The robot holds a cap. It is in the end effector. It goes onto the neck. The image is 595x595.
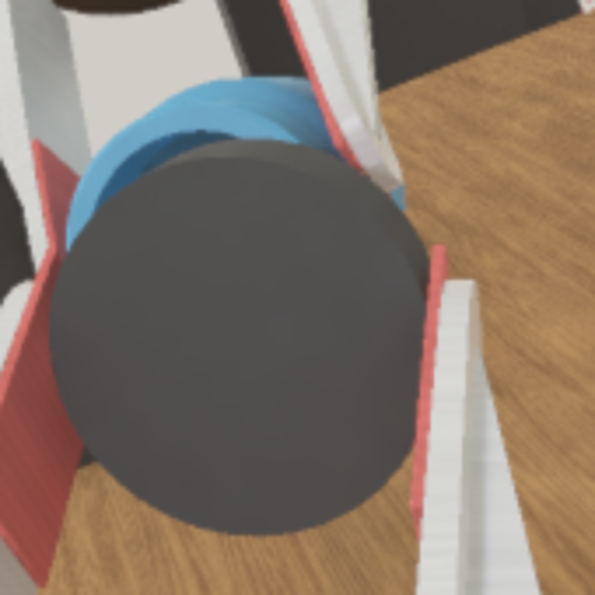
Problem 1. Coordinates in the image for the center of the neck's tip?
(201, 251)
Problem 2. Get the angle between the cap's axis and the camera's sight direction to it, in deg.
20°
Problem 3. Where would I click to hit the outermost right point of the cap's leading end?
(442, 320)
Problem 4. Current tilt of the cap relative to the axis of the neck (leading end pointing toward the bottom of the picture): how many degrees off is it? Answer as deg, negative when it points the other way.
-5
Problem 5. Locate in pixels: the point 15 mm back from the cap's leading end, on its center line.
(236, 354)
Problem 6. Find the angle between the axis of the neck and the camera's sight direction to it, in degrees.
17°
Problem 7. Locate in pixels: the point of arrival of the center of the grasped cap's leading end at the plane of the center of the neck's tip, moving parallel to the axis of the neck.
(291, 287)
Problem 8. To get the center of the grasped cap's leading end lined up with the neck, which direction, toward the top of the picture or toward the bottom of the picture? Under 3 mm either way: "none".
Up
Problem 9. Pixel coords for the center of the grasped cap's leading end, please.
(261, 319)
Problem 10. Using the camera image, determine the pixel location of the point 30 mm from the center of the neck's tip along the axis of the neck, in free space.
(146, 285)
